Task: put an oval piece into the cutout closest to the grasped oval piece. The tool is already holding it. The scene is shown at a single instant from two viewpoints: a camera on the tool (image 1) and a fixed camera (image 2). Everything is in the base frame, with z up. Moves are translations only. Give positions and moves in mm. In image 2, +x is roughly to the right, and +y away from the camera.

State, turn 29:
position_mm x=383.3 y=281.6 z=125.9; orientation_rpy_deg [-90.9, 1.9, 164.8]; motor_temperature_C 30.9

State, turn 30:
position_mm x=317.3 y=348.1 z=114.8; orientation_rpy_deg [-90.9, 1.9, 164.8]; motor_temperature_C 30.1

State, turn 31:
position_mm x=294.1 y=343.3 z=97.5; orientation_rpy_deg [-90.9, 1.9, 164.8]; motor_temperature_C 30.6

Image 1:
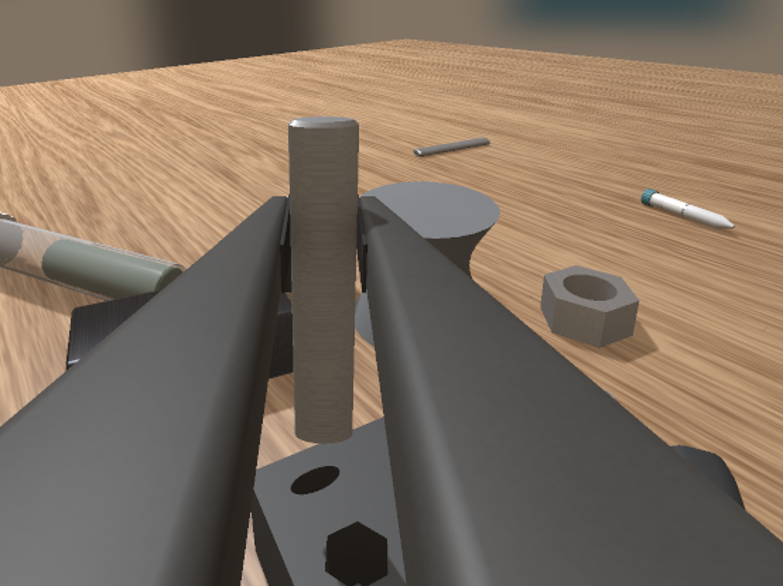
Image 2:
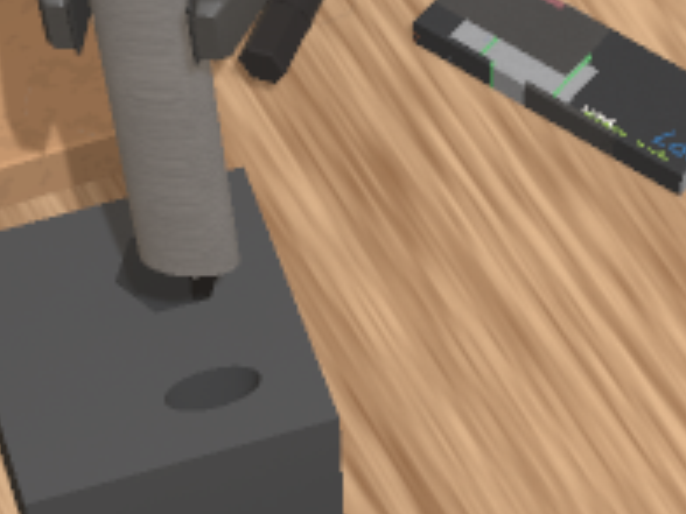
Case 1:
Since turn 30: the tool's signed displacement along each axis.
x=-23.2 y=-4.8 z=-17.3

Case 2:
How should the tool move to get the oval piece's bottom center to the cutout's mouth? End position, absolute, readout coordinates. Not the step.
x=295.1 y=337.1 z=78.1
